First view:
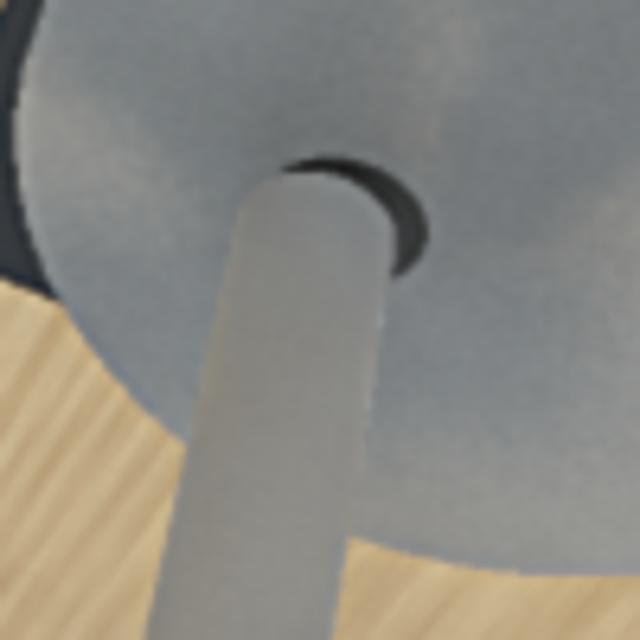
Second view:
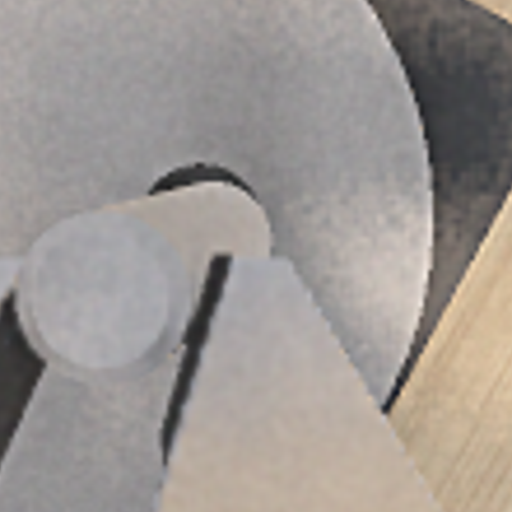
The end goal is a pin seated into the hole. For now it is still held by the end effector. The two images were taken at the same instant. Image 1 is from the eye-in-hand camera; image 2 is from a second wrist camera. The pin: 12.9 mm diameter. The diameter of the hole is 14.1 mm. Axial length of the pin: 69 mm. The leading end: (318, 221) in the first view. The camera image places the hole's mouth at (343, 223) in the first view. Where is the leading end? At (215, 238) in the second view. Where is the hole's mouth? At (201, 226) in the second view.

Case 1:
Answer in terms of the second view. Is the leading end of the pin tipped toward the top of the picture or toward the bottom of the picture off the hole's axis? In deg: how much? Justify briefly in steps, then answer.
Leading end at (215, 238)
50 mm back along its center line: (142, 277)
If it were straight, that would be at (142, 277)
The difference has a component of 0.0 px toward the top of the picture
At about 11.89 px/mm, that's 0.0 / 11.89 = 0.0 mm
Its back end leans asin(0.0 / 50) = 0° that way
Answer: 0°

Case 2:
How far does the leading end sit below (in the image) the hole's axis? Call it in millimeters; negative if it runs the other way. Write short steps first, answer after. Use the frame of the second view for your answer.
Leading end at (215, 238), hole at (201, 226)
Gap along the axis ≈ 1.4 mm
Pushed straight in, it lands at (217, 237)
Its miss has a component of 11.4 px toward the bottom of the picture
Scale that way ≈ 8.8 px/mm
Offset = 11.4 / 8.8 = 1.3 mm
Answer: +1.3
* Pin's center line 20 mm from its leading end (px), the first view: (287, 388)
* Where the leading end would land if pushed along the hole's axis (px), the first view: (321, 210)

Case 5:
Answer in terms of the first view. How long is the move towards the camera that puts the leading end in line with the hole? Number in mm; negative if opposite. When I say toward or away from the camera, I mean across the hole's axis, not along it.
-0.9

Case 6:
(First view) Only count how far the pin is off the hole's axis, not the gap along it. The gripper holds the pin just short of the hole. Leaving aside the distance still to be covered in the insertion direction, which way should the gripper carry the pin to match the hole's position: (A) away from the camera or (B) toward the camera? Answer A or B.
A
